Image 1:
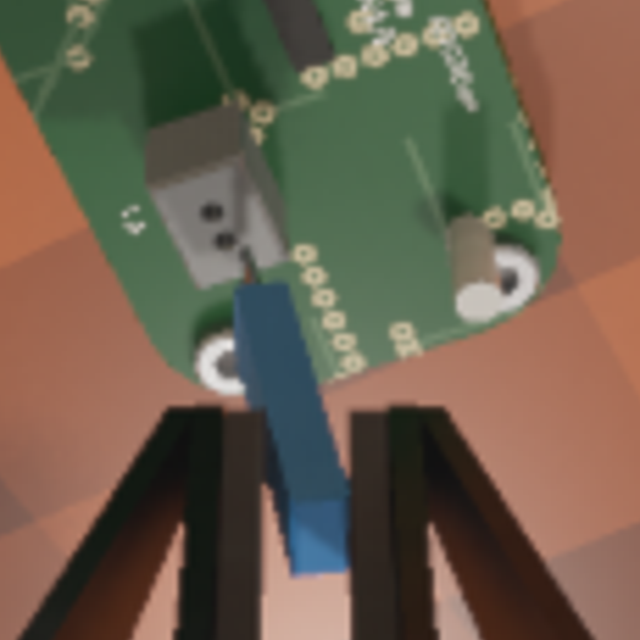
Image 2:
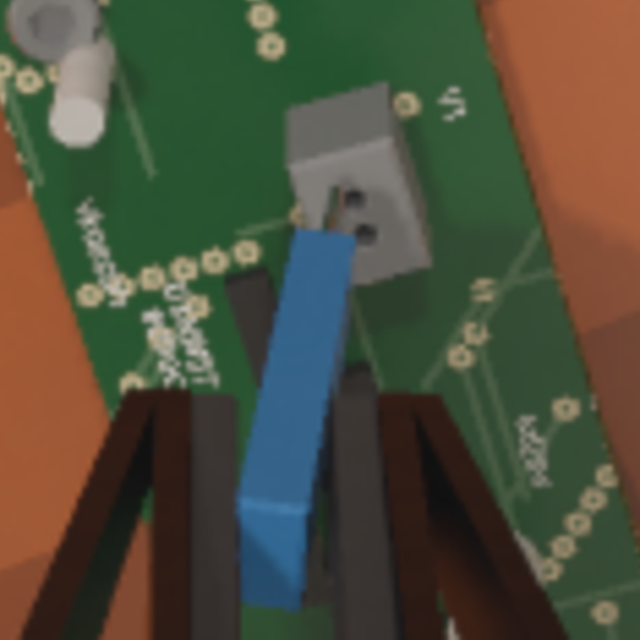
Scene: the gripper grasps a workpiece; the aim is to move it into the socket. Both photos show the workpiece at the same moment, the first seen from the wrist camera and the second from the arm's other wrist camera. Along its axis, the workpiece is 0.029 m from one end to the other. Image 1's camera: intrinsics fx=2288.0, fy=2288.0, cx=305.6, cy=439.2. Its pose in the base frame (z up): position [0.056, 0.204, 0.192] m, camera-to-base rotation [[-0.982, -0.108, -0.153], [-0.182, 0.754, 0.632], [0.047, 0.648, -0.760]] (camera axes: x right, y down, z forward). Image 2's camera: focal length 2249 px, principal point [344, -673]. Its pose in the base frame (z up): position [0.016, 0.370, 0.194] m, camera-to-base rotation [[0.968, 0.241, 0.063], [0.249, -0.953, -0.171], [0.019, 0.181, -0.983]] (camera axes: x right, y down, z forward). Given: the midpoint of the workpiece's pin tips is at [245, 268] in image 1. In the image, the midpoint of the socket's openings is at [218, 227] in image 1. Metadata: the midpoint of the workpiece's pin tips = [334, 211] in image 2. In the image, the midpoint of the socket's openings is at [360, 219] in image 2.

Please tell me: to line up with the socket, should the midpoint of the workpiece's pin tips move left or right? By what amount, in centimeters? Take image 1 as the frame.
left, 0.17 cm
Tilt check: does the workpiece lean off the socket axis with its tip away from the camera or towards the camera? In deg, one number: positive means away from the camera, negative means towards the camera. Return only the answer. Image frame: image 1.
2
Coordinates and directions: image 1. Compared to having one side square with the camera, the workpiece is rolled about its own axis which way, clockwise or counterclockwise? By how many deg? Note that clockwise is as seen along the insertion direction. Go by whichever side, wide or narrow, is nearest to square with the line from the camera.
Can't tell exactly from this view: probably between 28° clockwise and 3° counterclockwise. I'd look again from closer, or from another side.
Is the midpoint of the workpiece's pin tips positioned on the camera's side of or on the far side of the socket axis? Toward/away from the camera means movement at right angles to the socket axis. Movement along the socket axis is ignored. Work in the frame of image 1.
far side
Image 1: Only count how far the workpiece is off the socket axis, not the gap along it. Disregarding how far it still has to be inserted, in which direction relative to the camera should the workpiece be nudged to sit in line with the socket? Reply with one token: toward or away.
toward
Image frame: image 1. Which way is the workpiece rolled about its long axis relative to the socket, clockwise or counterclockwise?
clockwise
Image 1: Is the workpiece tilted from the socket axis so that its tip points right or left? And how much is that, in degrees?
left, 7°
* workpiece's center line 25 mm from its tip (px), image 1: [310, 497]
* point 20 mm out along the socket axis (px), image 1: [224, 415]
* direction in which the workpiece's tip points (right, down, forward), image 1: [-0.17, -0.60, 0.78]
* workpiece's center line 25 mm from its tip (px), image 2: [278, 503]
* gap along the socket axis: 0.23 cm
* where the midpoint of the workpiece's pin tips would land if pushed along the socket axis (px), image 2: [334, 191]
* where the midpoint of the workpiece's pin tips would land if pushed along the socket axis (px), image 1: [244, 248]
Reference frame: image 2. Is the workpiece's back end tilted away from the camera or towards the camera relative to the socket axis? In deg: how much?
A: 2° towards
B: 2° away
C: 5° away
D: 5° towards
B
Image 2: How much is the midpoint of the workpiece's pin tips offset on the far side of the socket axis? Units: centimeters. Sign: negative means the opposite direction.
-0.20
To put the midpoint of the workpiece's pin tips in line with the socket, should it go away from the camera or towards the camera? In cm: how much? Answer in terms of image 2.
away, 0.20 cm
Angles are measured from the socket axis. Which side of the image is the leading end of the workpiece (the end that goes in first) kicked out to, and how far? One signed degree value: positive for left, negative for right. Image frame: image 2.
-7°
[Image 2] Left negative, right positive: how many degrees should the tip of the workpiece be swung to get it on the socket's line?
-7°
